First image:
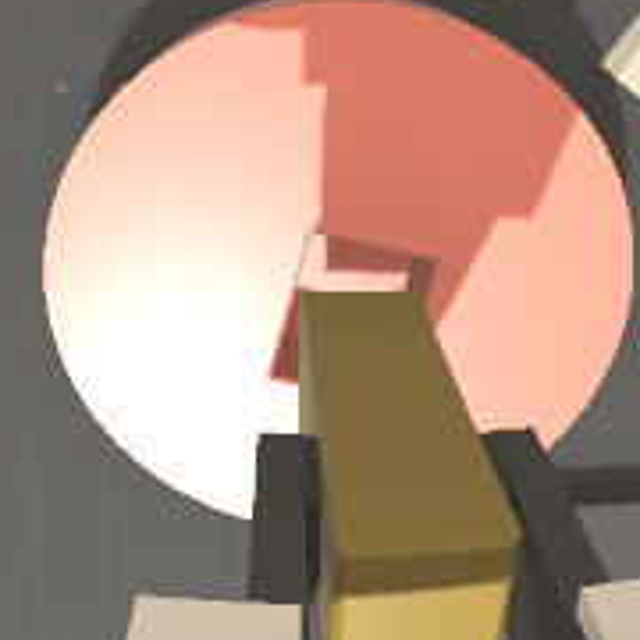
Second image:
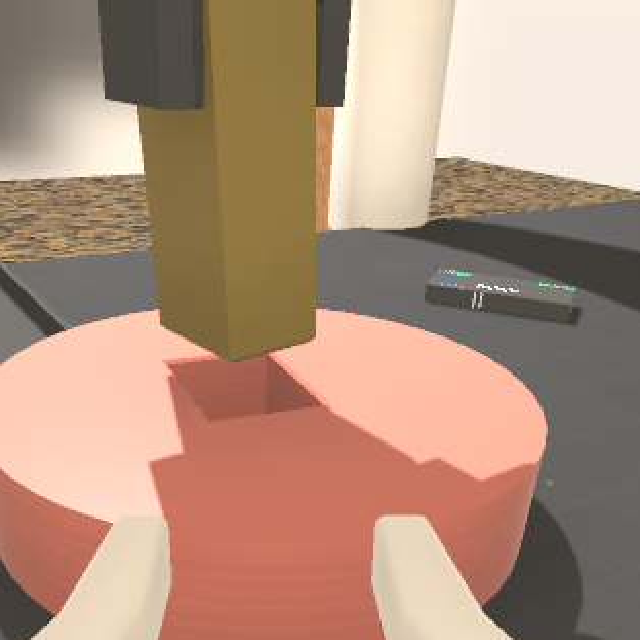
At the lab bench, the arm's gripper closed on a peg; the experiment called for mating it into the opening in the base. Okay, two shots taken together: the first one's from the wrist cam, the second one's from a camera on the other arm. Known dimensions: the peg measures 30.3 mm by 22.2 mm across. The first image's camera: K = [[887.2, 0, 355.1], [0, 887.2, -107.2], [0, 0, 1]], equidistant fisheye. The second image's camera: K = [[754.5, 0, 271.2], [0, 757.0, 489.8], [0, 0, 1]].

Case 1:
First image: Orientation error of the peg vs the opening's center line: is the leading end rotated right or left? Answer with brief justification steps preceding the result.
Leading end at (355, 354)
50 mm back along its center line: (393, 512)
If it were straight, that would be at (377, 502)
The difference has a component of 14.0 px right
At about 6.84 px/mm, that's 14.0 / 6.84 = 2.0 mm
Its back end leans asin(2.0 / 50) = 2° that way, so its leading end points left
=> Left

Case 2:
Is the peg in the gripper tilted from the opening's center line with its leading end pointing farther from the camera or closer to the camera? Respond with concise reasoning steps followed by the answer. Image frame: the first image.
Leading end at (355, 354)
50 mm back along its center line: (393, 512)
If it were straight, that would be at (377, 502)
The difference has a component of 12.0 px farther from the camera
At about 4.97 px/mm, that's 12.0 / 4.97 = 2.4 mm
Its back end leans asin(2.4 / 50) = 3° that way, so its leading end points closer to the camera
=> Closer

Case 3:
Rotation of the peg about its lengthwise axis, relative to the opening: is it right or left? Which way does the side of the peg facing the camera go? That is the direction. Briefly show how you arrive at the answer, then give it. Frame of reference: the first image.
Across its leading end, its midline runs from (305, 355) to (405, 353)
Matched to the opening, that would run from (306, 345) to (403, 362)
So it's rolled about 13° left
=> Left

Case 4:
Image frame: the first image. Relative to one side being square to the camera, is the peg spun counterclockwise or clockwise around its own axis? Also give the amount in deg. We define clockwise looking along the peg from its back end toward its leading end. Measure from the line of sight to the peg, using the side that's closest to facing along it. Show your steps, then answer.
Across its leading end, its midline runs from (305, 355) to (405, 353)
Square to the camera, that would run from (306, 364) to (405, 344)
So it's rolled about 13° clockwise
=> 13 deg clockwise

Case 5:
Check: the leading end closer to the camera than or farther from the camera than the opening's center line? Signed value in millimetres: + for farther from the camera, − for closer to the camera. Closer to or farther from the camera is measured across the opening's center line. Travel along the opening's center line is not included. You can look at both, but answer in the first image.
2.7

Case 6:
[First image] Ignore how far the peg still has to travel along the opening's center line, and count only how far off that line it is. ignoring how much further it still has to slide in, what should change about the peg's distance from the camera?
make it closer
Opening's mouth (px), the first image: (353, 321)
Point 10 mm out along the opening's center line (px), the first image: (356, 343)
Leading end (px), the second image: (235, 336)
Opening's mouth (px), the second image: (242, 381)
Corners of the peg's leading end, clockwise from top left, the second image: (167, 330), (238, 313), (308, 342), (232, 363)
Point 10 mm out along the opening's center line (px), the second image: (242, 339)
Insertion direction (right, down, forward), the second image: [-0.03, 0.86, 0.51]
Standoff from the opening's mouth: 10.0 mm
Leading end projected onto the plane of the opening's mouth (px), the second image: (235, 377)
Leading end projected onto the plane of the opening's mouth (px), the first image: (352, 333)
